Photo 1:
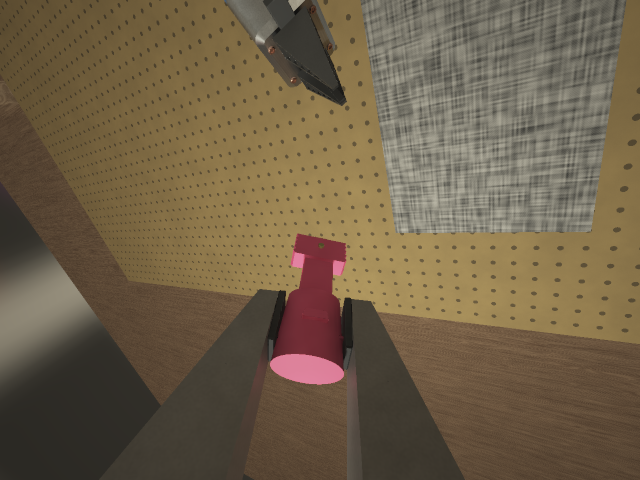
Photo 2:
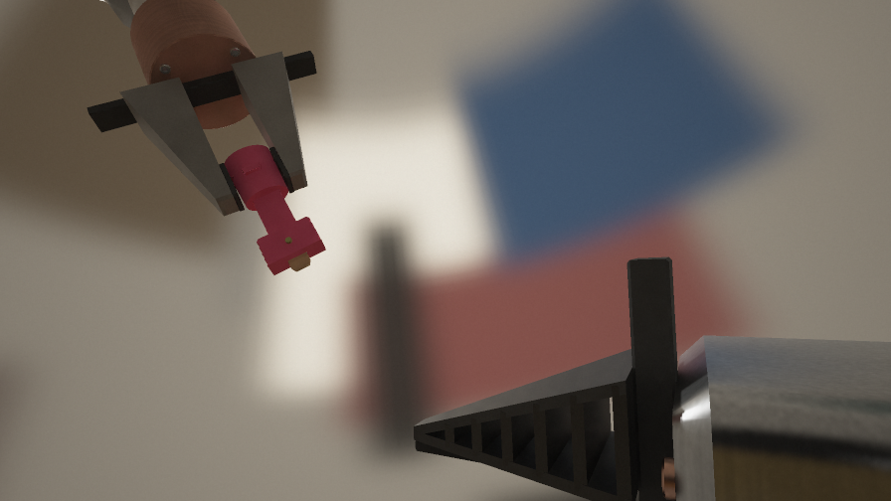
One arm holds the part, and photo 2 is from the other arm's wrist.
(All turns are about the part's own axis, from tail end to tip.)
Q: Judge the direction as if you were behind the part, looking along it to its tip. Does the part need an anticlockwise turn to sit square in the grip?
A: yes
